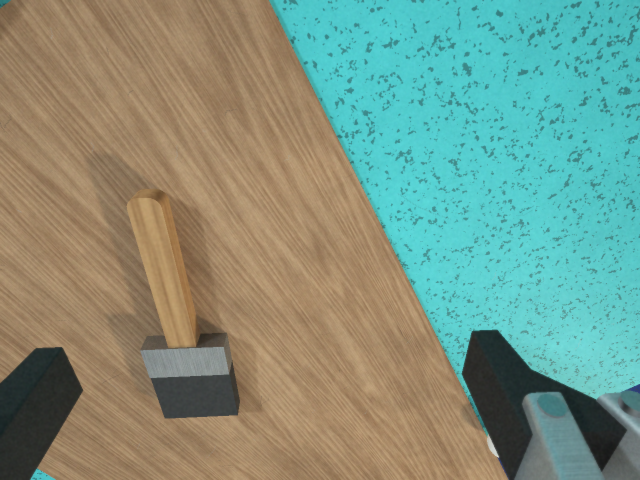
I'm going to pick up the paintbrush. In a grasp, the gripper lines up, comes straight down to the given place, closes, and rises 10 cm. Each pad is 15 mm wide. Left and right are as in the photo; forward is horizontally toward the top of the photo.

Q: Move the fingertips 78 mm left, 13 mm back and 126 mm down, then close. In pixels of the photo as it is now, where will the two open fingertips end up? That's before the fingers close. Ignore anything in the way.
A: [51, 200] and [228, 194]

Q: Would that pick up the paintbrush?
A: Yes

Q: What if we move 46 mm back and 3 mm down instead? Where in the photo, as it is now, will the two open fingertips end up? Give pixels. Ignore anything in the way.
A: [127, 470] and [434, 455]

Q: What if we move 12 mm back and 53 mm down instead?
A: [157, 279] and [408, 270]
